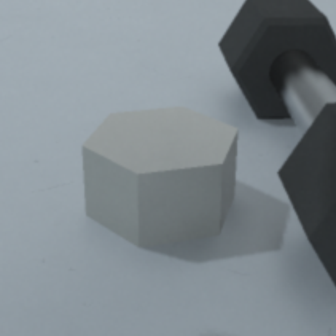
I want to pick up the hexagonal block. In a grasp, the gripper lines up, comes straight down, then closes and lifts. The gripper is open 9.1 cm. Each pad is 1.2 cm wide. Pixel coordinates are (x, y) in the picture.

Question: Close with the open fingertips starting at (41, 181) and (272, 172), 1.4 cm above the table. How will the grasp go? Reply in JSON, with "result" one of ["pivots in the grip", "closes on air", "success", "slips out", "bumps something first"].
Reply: {"result": "success"}
